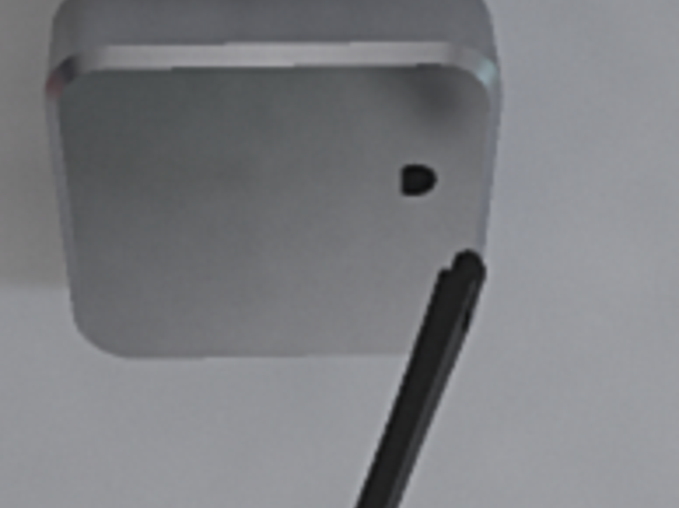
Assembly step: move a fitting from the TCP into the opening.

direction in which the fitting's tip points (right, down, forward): [0.29, -0.58, 0.76]
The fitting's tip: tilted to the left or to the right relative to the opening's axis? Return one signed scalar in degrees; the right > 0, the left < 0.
17
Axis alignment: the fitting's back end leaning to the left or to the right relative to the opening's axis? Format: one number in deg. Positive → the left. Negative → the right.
17
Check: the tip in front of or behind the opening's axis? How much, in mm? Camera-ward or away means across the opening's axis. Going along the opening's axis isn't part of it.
behind, 2.3 mm
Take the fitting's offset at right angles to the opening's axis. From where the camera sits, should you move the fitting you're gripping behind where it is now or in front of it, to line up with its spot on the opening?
In front
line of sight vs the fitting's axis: 38°
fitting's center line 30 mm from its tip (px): (393, 462)
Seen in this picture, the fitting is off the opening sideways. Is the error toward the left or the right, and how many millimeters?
Toward the right, 4.5 mm
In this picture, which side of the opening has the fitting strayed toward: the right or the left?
It has strayed toward the right.
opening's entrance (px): (414, 180)
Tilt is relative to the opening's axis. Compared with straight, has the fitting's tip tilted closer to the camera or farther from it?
Farther from the camera.
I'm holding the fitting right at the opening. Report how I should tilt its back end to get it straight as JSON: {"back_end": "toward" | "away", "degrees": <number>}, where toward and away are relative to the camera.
{"back_end": "away", "degrees": 12}
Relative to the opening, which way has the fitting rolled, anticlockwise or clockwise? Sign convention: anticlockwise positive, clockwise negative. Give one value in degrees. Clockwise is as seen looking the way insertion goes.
0
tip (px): (469, 260)
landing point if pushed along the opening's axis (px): (460, 191)
